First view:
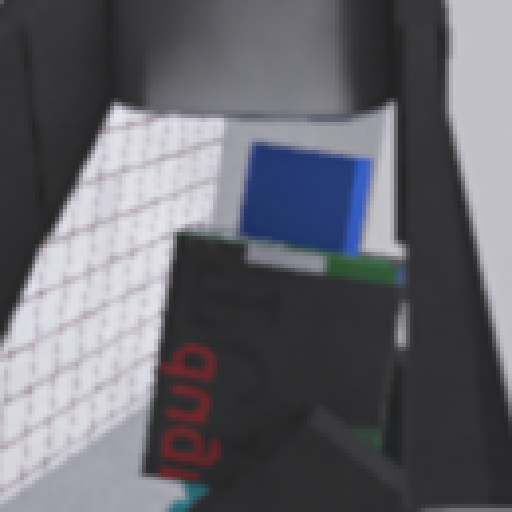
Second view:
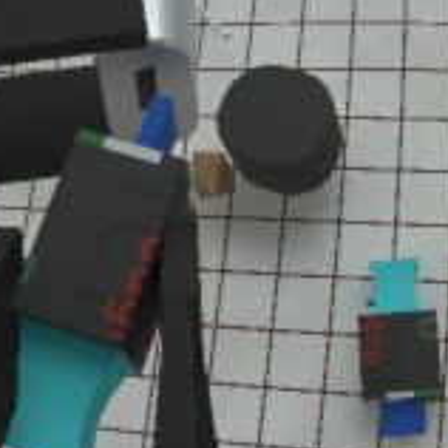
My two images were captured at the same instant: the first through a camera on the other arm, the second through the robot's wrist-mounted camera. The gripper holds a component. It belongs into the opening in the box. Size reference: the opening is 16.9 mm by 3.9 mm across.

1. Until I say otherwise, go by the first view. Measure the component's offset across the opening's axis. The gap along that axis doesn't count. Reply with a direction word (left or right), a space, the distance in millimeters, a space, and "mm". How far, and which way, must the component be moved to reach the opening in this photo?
left 4.5 mm
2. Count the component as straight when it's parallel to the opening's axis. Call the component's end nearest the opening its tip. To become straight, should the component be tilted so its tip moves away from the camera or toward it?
It should be tilted so its tip moves toward the camera.
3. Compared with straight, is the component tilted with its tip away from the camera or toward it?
It's tilted with its tip away from the camera.
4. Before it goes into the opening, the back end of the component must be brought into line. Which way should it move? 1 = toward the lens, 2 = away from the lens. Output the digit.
2
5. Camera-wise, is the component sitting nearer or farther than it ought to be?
farther
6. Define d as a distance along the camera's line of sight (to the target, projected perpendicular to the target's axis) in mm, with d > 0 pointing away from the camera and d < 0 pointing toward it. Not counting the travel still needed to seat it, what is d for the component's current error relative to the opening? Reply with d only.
3.1
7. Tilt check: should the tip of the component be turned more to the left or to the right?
left
